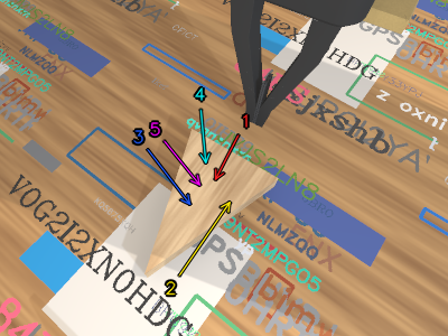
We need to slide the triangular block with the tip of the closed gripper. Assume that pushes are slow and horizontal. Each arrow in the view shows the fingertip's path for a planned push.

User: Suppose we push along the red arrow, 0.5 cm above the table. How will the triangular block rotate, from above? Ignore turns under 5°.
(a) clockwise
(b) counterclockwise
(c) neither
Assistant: c
